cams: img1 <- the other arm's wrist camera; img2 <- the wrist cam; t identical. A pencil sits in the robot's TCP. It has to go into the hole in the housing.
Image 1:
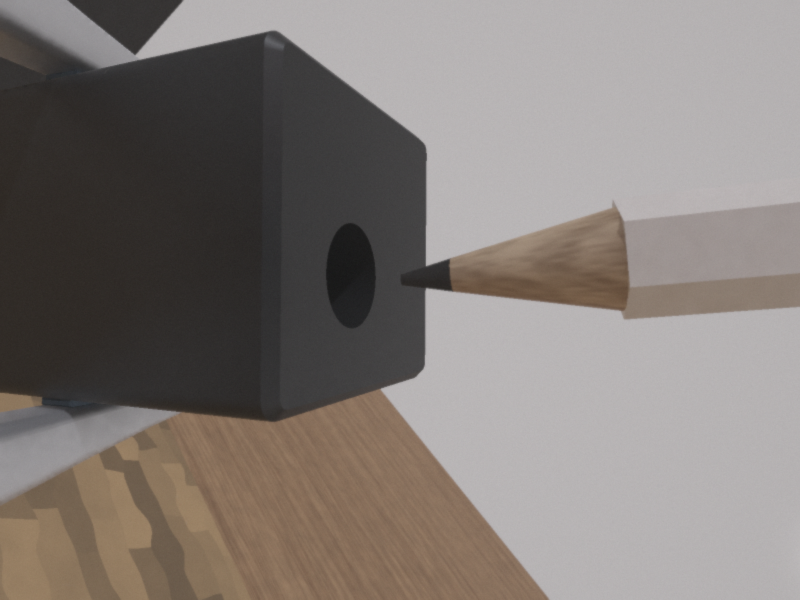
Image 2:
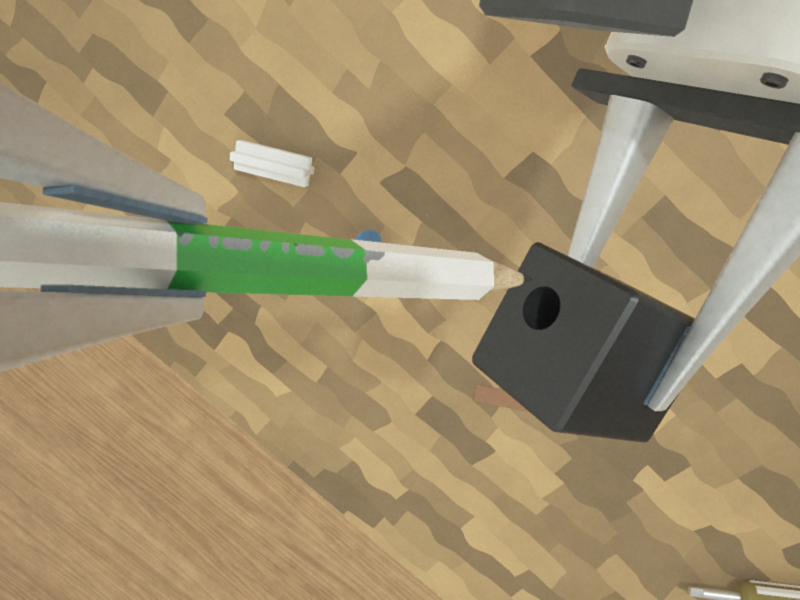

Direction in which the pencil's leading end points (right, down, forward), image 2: [0.76, 0.02, 0.65]
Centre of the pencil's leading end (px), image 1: (401, 279)
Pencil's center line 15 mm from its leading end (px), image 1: (569, 263)

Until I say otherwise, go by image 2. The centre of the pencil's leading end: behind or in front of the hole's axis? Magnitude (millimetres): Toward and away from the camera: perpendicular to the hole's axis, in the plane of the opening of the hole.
In front, 0.1 mm

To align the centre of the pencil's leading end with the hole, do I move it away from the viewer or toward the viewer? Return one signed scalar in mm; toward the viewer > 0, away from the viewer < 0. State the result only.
-0.1
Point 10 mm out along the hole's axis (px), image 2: (516, 299)
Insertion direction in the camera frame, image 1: [-0.92, 0.00, 0.39]
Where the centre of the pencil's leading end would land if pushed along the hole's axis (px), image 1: (326, 280)
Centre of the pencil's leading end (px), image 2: (530, 279)
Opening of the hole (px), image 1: (353, 275)
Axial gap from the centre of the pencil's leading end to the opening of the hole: 8.0 mm
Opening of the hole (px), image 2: (541, 308)

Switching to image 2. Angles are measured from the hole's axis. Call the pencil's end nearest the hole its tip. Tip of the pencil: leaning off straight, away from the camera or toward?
Away

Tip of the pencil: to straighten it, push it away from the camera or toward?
Toward

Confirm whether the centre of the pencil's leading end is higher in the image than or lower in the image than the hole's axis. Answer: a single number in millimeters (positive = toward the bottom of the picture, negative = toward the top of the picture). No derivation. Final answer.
-5.6

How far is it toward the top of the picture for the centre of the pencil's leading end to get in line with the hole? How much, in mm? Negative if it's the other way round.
-5.6
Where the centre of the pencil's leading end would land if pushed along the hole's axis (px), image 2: (549, 287)
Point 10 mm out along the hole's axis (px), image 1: (441, 274)

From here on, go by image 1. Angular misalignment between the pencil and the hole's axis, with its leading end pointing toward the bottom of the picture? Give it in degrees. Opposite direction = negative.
5

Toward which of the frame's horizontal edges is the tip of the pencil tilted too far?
Toward the bottom edge

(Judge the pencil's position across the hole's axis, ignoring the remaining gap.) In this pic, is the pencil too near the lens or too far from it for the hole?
Too near

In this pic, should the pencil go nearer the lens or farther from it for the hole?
Farther

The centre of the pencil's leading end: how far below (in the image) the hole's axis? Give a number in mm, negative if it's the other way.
0.4
